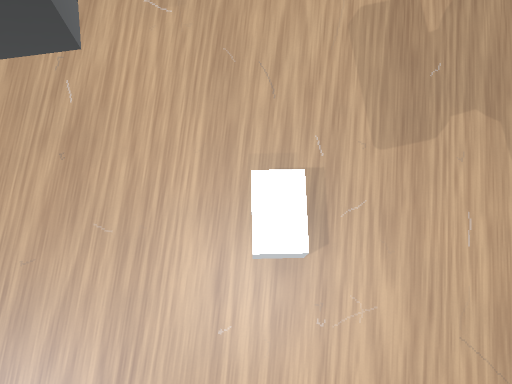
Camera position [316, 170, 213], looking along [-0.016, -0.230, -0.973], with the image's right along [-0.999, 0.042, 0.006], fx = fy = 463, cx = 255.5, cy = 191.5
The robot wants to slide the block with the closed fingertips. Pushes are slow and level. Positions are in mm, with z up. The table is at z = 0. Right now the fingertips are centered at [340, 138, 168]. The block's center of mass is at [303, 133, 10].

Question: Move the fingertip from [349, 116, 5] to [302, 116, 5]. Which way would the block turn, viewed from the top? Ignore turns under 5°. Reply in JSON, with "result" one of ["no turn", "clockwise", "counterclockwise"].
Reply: {"result": "clockwise"}
